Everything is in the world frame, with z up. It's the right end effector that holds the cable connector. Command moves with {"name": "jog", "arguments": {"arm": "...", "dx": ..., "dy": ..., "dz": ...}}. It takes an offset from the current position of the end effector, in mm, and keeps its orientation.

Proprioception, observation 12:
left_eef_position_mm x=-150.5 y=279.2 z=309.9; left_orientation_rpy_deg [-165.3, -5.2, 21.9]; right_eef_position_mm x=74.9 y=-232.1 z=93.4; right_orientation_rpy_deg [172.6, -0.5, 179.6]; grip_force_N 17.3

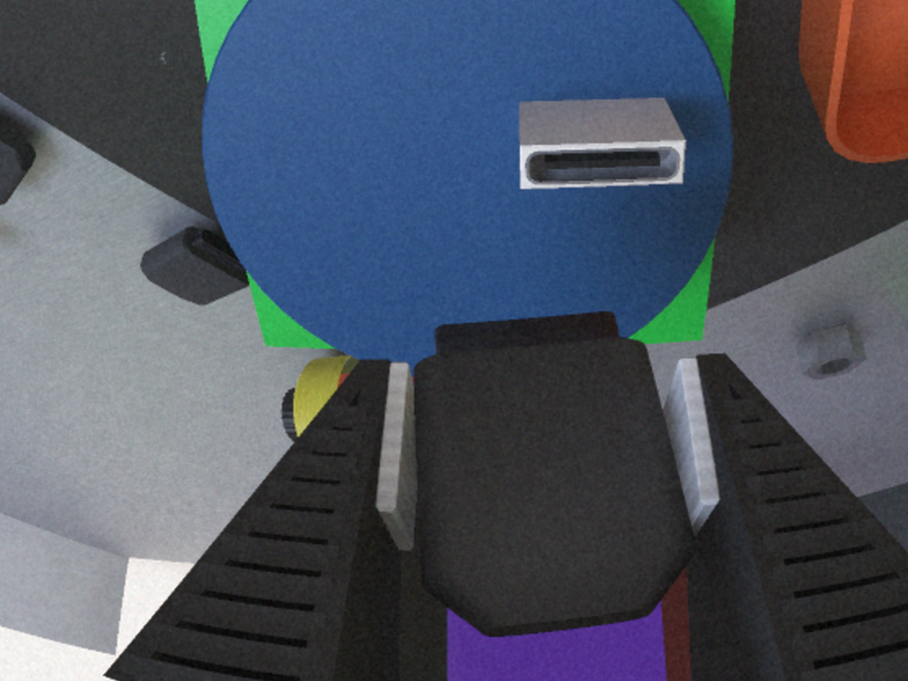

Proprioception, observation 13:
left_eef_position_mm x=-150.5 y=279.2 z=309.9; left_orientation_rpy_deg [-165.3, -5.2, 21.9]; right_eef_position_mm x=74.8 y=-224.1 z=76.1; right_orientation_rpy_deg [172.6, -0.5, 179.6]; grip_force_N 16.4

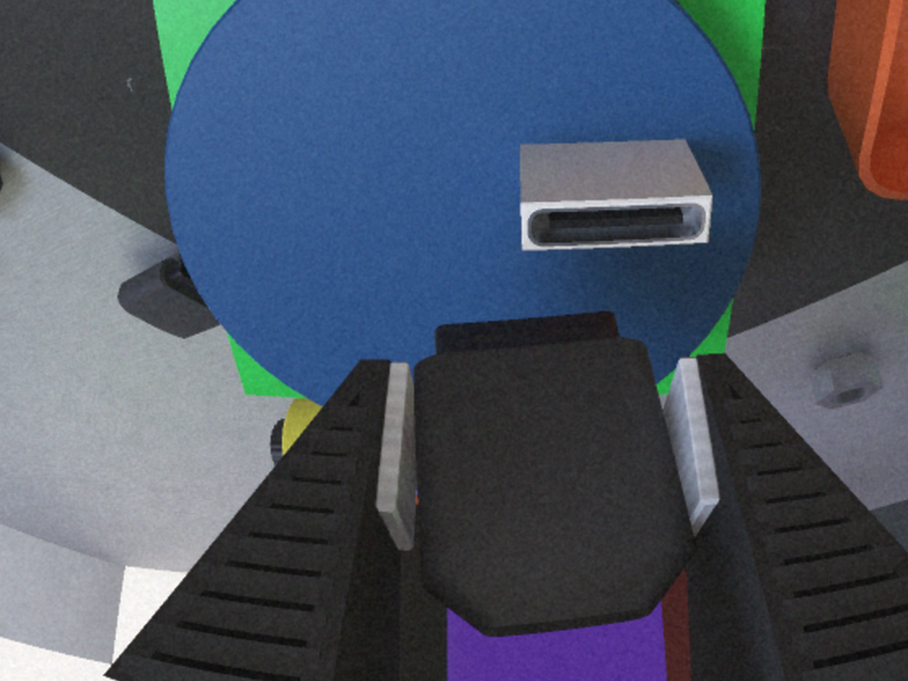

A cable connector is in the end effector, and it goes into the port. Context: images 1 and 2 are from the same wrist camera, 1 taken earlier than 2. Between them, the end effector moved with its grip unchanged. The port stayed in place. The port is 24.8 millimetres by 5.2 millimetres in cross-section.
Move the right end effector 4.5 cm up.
{"name": "jog", "arguments": {"arm": "right", "dx": 0.0, "dy": 0.0, "dz": 45.0}}
